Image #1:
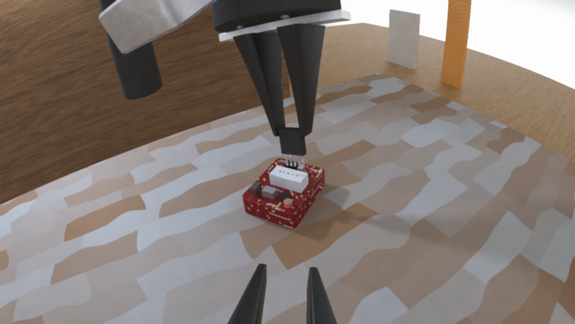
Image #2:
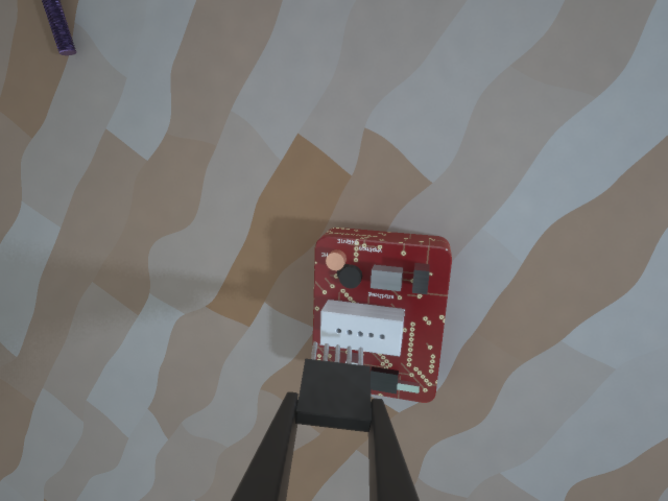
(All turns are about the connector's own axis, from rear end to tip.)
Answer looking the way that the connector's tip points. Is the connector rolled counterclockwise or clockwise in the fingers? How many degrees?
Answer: 3.4° clockwise
